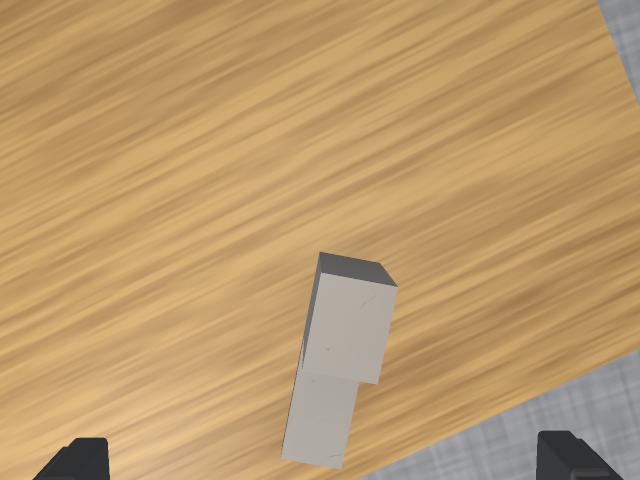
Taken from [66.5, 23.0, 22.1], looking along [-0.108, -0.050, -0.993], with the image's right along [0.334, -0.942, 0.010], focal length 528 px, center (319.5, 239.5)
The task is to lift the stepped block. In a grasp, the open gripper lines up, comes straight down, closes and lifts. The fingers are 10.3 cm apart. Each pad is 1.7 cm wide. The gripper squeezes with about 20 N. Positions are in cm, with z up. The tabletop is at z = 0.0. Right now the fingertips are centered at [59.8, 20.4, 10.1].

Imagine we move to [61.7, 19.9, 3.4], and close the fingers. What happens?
It's held firmly, and lifts cleanly.

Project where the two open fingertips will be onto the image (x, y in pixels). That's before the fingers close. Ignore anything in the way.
[209, 329] and [492, 326]
